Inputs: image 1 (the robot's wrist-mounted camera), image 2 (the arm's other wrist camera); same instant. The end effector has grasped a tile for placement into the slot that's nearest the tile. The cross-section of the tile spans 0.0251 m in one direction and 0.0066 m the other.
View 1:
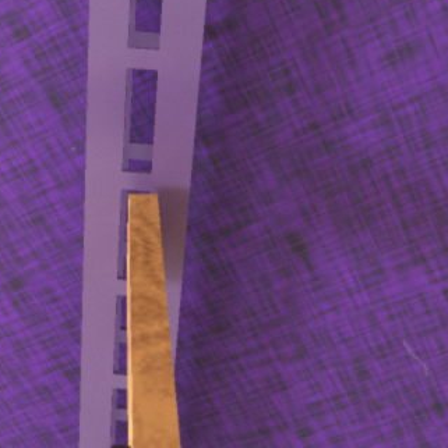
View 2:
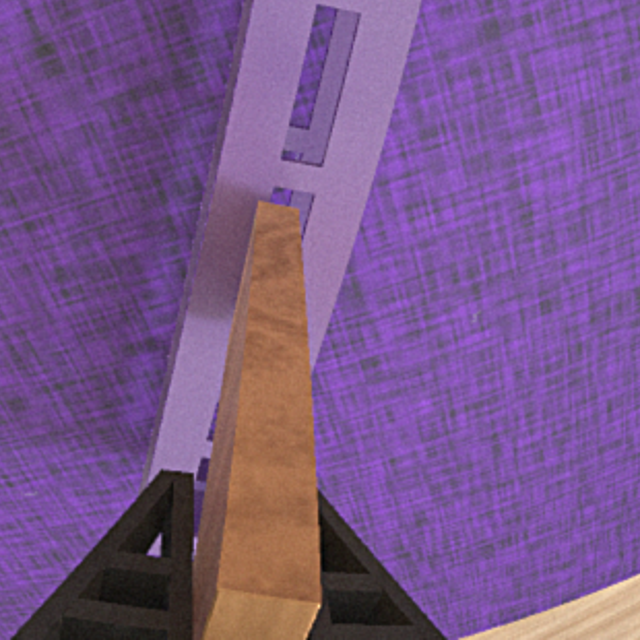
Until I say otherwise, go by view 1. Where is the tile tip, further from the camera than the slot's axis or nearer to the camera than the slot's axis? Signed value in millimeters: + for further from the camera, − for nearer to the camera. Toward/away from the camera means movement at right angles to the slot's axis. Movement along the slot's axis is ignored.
-2.1
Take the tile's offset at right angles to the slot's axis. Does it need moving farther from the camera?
Yes.
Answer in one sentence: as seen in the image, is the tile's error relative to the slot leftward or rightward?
Its error is rightward.
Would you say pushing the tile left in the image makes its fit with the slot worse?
No
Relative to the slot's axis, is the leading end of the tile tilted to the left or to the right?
left
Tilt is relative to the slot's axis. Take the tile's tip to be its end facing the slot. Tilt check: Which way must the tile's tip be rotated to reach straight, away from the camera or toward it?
The tip must be rotated 5.9° away from the camera.
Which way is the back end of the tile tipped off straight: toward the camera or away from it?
The back end is tipped away from the camera.
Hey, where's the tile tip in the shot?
[141, 237]
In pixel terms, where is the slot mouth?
[133, 236]
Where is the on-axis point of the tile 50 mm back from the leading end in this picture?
[149, 423]
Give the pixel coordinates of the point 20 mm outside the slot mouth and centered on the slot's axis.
[125, 284]
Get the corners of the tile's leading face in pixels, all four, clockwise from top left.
[128, 193], [157, 193], [153, 278], [126, 278]
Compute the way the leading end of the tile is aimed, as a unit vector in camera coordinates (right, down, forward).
[-0.04, -0.44, 0.90]
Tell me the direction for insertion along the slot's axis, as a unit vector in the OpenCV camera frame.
[0.07, -0.33, 0.94]
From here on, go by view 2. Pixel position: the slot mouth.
[276, 258]
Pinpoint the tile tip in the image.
[262, 275]
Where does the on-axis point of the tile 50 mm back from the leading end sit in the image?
[250, 454]
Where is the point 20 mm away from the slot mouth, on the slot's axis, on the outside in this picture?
[286, 324]
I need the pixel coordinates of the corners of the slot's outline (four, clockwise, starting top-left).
[273, 186], [315, 193], [278, 323], [240, 316]
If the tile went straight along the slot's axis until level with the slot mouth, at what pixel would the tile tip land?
[261, 265]
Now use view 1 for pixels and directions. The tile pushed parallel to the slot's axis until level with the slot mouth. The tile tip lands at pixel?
[142, 230]
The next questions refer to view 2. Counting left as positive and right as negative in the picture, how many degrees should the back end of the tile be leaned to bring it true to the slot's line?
-3.6°
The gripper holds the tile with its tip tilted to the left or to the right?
The tip is tilted to the right.
